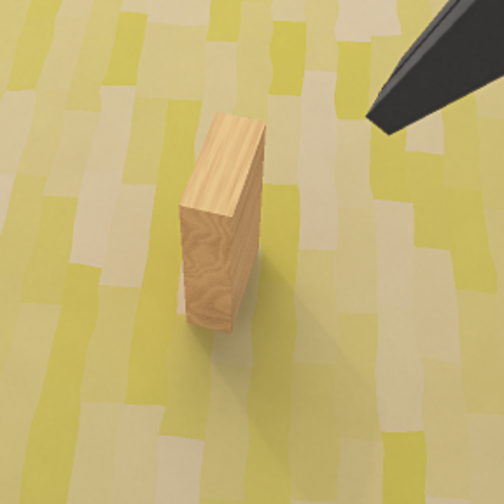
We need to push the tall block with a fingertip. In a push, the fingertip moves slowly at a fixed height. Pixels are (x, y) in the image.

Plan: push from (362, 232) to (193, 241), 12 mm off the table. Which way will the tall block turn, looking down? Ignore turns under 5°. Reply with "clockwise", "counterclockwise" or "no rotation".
counterclockwise
